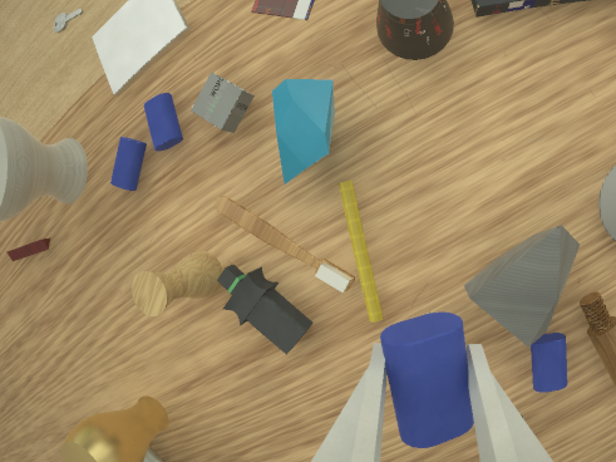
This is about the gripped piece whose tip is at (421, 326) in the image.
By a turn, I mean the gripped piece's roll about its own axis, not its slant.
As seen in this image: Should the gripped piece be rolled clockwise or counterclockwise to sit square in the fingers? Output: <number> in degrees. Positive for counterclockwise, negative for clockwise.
-22
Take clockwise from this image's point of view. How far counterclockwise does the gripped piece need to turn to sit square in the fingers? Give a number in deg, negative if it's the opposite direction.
-22
